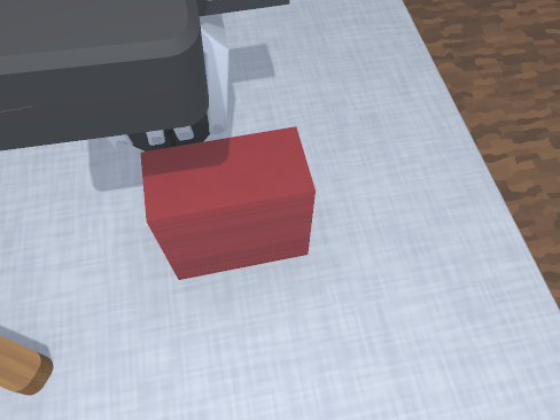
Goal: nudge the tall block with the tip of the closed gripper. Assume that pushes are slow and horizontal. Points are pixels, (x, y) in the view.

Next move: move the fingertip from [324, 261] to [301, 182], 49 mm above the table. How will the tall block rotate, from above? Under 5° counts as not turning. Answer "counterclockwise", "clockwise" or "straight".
counterclockwise

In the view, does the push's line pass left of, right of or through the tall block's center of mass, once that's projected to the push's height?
Right of it

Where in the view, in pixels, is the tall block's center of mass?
[233, 209]

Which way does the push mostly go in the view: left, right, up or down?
up
